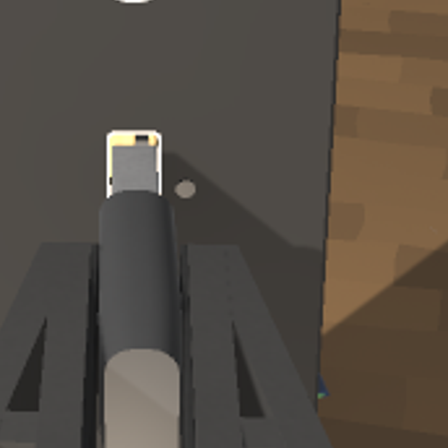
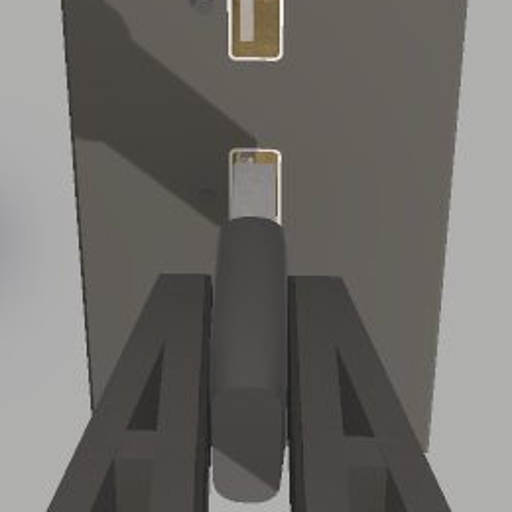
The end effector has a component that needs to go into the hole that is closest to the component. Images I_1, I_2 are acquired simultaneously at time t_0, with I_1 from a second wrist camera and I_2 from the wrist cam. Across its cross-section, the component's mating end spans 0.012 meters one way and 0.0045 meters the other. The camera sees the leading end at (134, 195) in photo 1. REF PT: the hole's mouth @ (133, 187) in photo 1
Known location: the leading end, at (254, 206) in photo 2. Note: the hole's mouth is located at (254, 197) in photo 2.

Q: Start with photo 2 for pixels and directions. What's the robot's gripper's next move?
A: It's lined up and straight, so push it straight in.
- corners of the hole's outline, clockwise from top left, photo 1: (109, 134), (158, 134), (157, 238), (110, 238)
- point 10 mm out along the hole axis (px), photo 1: (135, 241)
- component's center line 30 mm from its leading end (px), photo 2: (247, 406)
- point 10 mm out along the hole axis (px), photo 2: (252, 255)
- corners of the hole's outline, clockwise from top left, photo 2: (232, 150), (278, 151), (276, 243), (232, 241)
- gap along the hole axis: 2 mm
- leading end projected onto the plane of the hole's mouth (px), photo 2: (255, 198)
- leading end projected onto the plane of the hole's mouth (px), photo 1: (133, 186)
